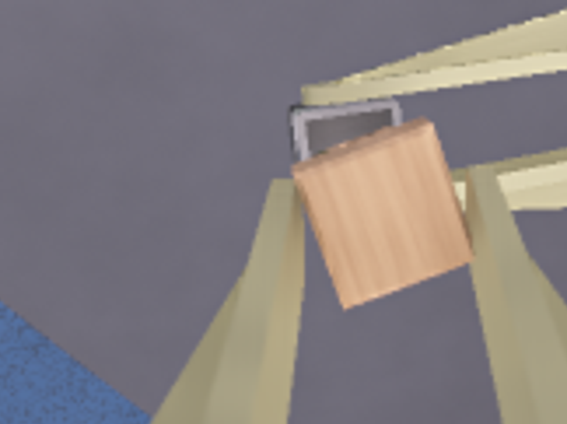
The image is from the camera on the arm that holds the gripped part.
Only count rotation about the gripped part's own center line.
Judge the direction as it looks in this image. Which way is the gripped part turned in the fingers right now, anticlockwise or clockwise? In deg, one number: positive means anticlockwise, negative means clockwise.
17
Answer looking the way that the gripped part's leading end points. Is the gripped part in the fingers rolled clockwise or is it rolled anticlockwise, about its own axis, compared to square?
anticlockwise
